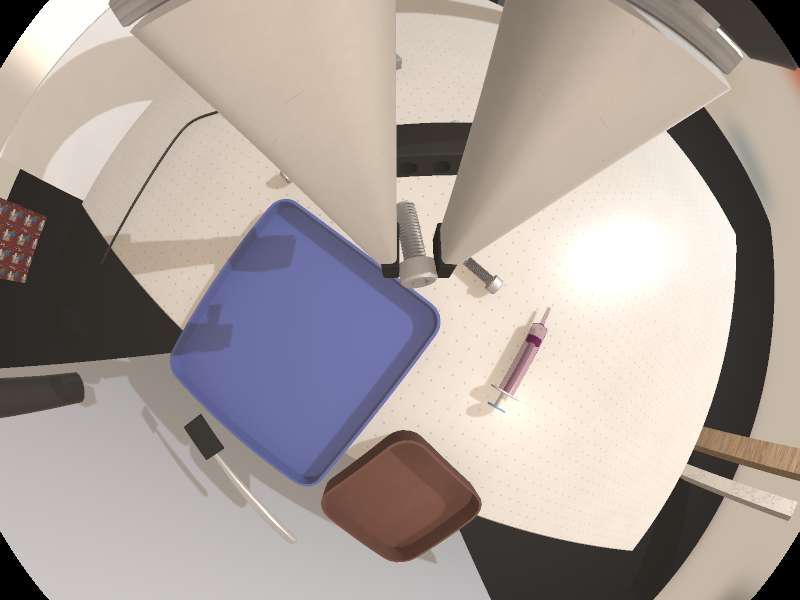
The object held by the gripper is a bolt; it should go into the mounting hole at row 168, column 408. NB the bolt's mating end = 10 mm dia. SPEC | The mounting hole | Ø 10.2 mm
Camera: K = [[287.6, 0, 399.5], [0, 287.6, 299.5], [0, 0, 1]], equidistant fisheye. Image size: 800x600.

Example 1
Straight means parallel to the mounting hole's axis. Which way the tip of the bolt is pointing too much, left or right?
It points too much to the left.
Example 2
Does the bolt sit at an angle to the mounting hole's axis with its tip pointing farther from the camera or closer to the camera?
farther
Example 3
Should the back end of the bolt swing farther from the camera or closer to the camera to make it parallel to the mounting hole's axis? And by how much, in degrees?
3 deg farther
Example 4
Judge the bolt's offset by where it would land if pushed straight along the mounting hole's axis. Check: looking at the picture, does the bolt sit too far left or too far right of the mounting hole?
Too far left
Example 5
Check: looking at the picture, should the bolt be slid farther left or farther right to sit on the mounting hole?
Farther right
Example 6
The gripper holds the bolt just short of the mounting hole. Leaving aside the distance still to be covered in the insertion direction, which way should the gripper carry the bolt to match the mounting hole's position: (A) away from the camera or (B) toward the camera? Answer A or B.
A
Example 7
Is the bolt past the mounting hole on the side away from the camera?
No
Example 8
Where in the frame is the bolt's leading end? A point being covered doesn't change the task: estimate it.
x=404, y=206
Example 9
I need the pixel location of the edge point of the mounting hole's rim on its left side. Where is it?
x=398, y=168
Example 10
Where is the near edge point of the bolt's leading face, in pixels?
x=404, y=200
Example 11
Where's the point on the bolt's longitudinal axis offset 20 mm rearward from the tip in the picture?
x=412, y=244
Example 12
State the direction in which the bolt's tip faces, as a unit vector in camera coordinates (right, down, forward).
[-0.16, -0.95, 0.25]
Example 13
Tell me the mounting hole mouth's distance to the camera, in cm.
15.7 cm
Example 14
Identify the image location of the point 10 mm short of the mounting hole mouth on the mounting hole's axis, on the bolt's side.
x=408, y=183
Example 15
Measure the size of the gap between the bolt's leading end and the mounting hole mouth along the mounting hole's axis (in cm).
2.88
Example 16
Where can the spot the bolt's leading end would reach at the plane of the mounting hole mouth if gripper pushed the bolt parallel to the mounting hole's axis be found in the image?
x=403, y=158
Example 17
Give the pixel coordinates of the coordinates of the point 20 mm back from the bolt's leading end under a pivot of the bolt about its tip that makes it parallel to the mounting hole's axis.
x=404, y=246
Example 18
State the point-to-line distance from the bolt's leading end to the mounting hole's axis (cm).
0.86
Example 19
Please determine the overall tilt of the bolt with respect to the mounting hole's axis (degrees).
10
